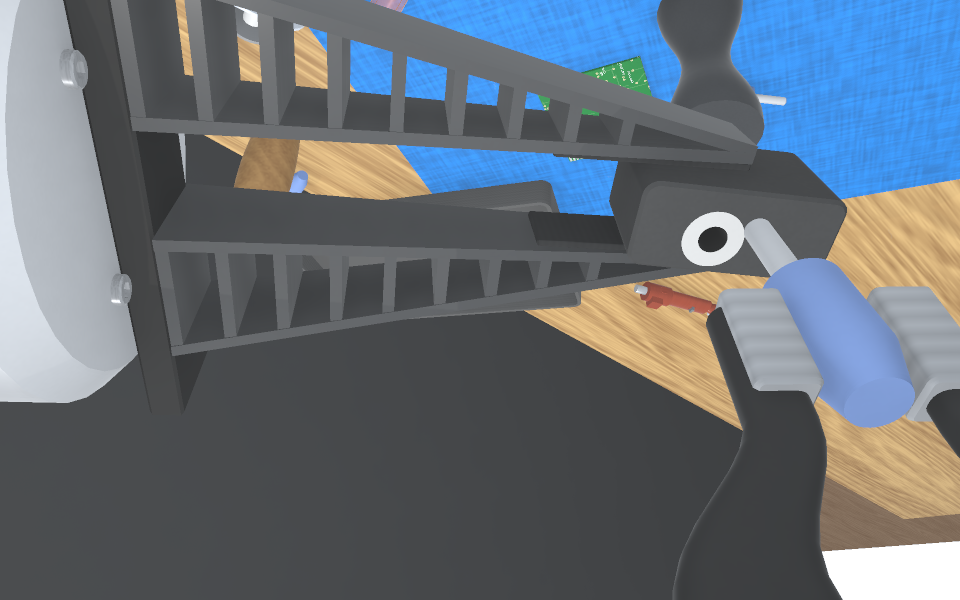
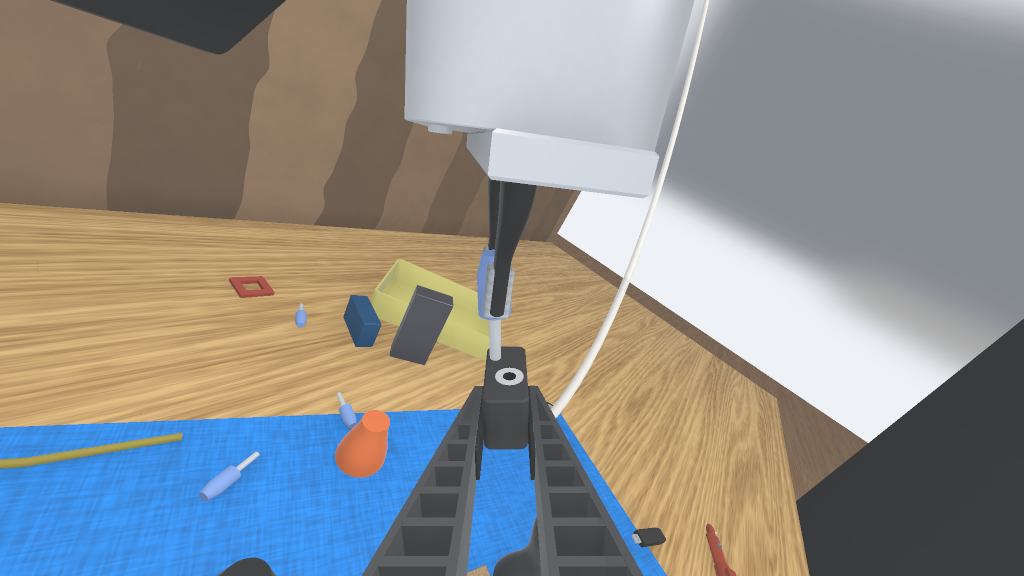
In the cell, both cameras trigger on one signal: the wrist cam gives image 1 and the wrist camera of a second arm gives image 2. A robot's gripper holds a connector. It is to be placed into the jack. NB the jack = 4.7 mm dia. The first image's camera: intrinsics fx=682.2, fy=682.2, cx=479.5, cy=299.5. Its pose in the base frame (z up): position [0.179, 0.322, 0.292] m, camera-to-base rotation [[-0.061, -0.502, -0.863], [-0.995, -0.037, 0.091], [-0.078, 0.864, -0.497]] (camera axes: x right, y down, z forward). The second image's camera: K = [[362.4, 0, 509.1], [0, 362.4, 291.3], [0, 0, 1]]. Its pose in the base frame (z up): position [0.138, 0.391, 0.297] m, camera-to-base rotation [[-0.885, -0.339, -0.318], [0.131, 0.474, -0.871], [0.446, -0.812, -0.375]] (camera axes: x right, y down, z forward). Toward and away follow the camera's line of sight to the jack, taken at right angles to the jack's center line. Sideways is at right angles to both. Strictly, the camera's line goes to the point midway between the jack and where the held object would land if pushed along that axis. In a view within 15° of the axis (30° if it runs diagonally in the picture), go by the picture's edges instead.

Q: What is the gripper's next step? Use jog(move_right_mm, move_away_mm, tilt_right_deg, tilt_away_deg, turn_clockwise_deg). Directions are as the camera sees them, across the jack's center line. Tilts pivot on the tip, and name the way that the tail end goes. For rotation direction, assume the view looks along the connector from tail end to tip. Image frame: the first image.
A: jog(-6.2, 0.8, 0, 0, 0)
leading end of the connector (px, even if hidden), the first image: (756, 228)
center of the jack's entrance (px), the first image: (712, 239)
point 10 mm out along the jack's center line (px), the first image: (731, 272)
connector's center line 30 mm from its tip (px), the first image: (842, 351)
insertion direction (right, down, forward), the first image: [0.01, -0.56, 0.83]
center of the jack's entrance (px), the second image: (509, 376)
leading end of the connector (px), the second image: (495, 358)
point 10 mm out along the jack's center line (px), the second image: (509, 351)
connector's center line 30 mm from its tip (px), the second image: (493, 279)
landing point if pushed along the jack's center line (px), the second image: (495, 369)
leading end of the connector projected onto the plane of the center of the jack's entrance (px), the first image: (746, 214)
